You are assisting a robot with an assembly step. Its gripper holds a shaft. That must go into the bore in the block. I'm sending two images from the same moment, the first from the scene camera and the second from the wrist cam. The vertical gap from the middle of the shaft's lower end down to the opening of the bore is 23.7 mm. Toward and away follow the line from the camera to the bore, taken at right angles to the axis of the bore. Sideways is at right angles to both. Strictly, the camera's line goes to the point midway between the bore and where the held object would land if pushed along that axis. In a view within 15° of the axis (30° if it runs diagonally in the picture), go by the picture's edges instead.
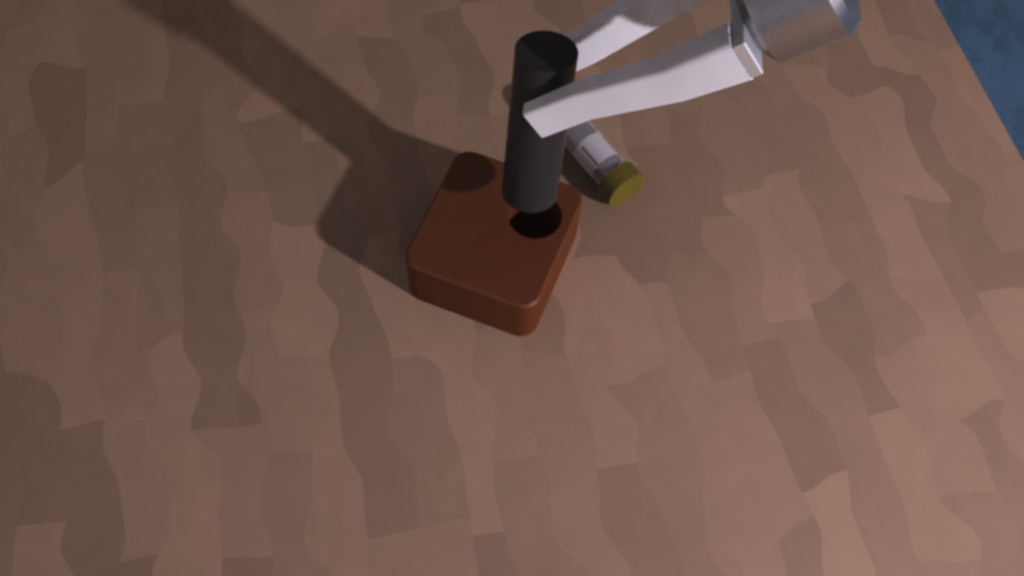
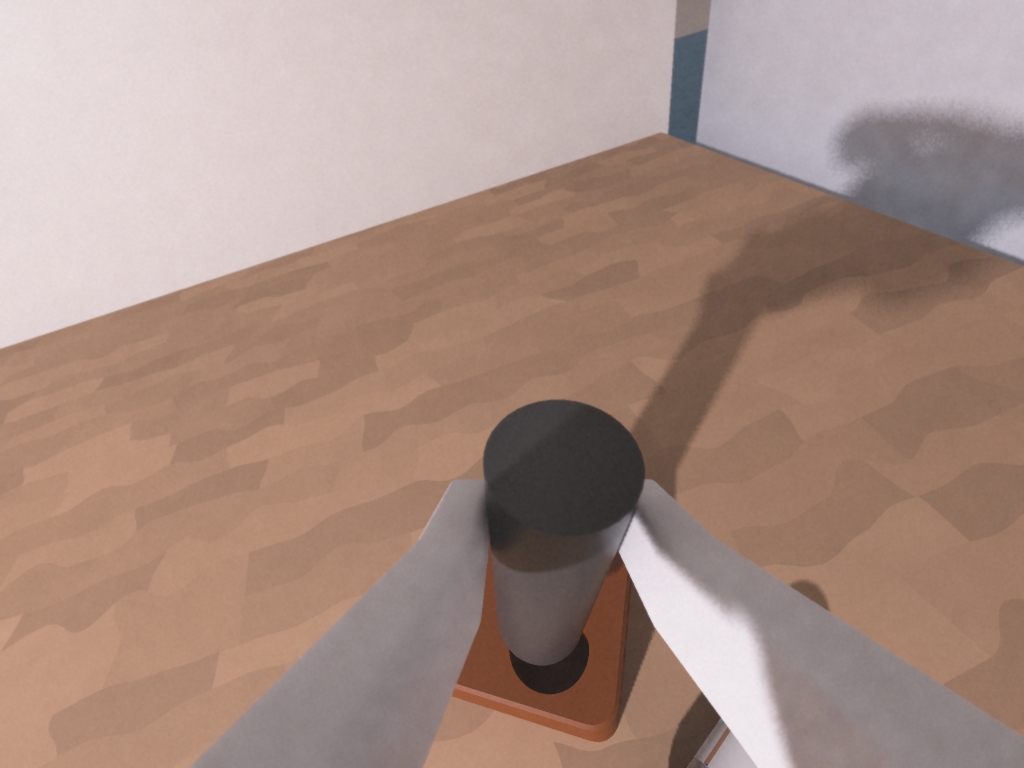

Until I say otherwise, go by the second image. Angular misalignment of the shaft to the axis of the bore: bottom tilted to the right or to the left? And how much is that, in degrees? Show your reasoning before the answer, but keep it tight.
Bottom at (540, 615)
50 mm back along its center line: (548, 561)
If it were straight, that would be at (516, 559)
The difference has a component of 27.9 px to the right
At about 3.52 px/mm, that's 27.9 / 3.52 = 7.9 mm
Its top leans asin(7.9 / 50) = 9° that way, so its bottom points to the left
So: 9° left

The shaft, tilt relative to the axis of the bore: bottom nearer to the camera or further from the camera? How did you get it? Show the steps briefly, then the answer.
Bottom at (540, 615)
50 mm back along its center line: (548, 561)
If it were straight, that would be at (516, 559)
The difference has a component of 14.9 px nearer to the camera
At about 3.41 px/mm, that's 14.9 / 3.41 = 4.4 mm
Its top leans asin(4.4 / 50) = 5° that way, so its bottom points further from the camera
So: Further

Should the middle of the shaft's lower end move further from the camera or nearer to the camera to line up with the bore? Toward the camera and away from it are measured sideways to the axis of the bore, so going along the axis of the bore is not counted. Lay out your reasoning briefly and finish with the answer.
The second image: bottom at (540, 615), bore at (548, 645)
The first image: bottom at (529, 192), bore at (534, 215)
Let g be the gap along the axis, d the offset away from the second image's camera, and s the offset to the right in the second image
s ≈ 1.8 mm
In the second image it looks 9.9 mm out along the axis: 0.26 g + 0.97 d - 0.02 s = 9.9
In the first image it looks 12.8 mm out along the axis: 0.53 g - 0.33 d + 0.78 s = 12.8
Solving: g = 23.9 mm, d = 3.8 mm
So: Nearer
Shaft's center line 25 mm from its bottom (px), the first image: (533, 160)
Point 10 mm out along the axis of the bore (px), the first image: (535, 206)
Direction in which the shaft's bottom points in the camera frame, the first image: [-0.07, 0.62, 0.78]
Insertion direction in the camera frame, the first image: [-0.03, 0.48, 0.88]
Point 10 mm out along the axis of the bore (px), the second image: (545, 638)
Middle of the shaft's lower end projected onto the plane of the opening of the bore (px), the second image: (548, 633)
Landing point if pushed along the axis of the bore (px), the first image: (527, 214)

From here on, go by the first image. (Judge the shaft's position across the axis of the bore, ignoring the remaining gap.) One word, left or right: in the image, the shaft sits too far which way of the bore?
left
